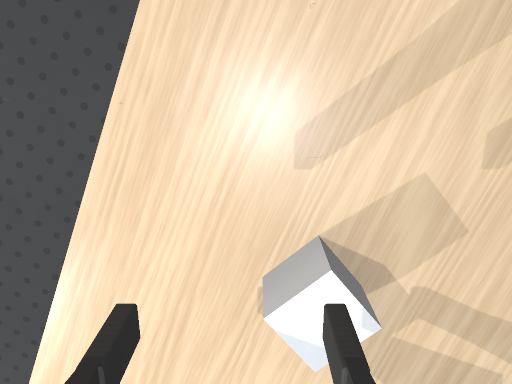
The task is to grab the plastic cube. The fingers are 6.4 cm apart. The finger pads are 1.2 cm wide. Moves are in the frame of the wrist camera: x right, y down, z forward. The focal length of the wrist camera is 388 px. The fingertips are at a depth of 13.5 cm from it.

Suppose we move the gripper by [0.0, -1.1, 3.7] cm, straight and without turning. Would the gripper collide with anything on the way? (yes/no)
yes

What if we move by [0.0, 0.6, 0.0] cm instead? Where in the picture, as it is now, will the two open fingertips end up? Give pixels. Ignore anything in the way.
[139, 338] and [323, 338]

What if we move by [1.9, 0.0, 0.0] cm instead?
[194, 320] and [378, 320]

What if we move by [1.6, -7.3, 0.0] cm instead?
[185, 111] and [369, 111]

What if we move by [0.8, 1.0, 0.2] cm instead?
[162, 345] and [343, 346]

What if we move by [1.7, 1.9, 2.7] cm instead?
[198, 344] and [352, 344]

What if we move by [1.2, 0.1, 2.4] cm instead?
[187, 304] and [343, 304]
